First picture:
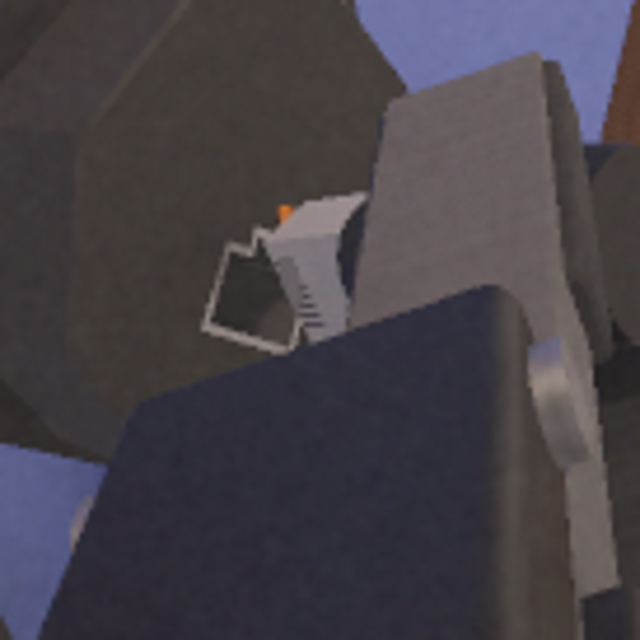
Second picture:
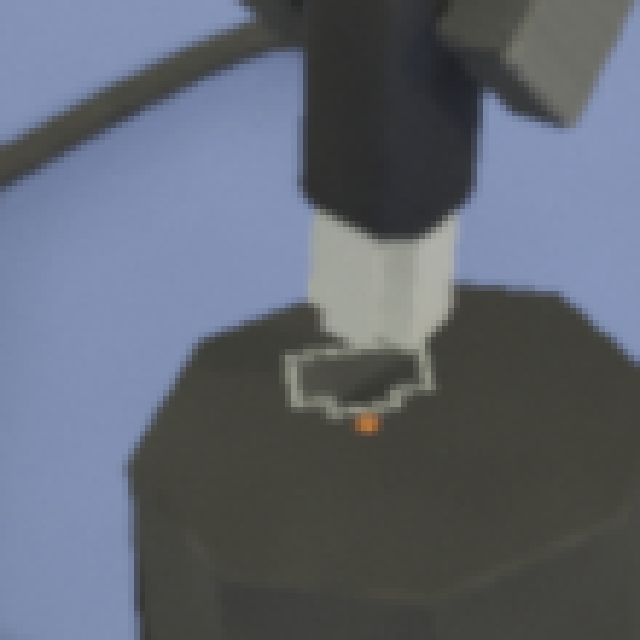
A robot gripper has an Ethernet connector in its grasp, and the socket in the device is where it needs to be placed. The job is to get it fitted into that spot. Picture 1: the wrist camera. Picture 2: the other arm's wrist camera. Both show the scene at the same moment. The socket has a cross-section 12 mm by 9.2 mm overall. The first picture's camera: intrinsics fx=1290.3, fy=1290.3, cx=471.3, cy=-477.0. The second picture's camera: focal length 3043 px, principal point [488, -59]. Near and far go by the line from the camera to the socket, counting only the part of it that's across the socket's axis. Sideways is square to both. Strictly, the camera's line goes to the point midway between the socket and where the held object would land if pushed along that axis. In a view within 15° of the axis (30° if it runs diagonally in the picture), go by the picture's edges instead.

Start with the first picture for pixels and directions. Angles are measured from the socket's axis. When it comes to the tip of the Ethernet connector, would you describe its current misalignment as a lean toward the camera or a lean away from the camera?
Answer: Away
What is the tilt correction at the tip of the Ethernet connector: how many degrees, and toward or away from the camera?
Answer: 6.3° toward the camera
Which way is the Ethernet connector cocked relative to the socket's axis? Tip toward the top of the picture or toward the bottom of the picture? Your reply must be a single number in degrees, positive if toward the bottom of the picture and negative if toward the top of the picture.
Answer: +8.3
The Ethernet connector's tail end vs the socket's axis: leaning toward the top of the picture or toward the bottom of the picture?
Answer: Up
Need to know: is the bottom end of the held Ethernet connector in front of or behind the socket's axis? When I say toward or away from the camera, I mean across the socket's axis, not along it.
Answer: In front
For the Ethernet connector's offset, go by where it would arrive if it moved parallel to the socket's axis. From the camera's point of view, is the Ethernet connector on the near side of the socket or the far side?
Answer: The near side.
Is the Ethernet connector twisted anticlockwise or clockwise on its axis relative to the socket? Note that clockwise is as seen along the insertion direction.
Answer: Clockwise
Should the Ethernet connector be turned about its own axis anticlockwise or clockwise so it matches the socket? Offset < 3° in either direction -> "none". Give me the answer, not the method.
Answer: Anticlockwise
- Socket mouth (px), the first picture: [260, 299]
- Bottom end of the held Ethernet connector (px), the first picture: [307, 272]
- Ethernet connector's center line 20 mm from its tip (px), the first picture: [431, 260]
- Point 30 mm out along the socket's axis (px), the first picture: [459, 342]
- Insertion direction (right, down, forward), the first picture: [-0.74, 0.24, 0.63]
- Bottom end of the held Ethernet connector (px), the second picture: [378, 310]
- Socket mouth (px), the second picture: [358, 372]
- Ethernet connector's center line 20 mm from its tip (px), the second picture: [390, 145]
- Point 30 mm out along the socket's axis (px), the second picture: [331, 107]
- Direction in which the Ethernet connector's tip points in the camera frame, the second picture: [-0.07, 0.82, 0.57]
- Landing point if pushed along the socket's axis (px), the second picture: [386, 387]
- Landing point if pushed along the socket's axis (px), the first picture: [253, 262]
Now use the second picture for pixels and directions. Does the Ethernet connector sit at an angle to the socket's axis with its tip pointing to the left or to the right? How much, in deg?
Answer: 7.2° left
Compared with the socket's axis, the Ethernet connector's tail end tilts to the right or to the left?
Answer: Right
